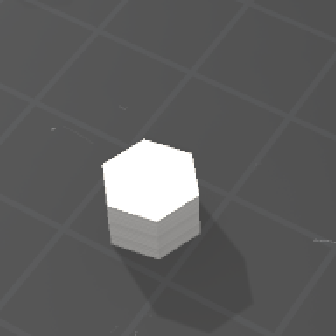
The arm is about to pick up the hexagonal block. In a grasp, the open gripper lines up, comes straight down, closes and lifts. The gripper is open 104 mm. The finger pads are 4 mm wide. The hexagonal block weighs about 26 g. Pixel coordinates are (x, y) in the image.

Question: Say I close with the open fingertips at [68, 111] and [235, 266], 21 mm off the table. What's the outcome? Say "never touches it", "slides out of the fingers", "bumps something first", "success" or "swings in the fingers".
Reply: success
